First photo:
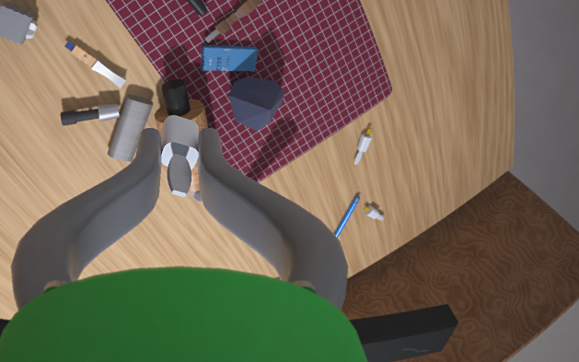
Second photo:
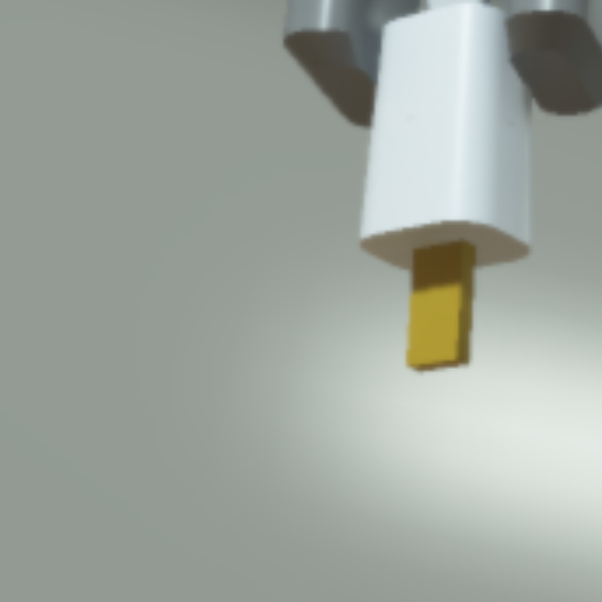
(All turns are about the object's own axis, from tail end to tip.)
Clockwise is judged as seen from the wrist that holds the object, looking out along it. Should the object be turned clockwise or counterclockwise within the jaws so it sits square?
counterclockwise
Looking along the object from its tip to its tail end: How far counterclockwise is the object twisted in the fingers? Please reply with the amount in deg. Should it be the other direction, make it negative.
18.3
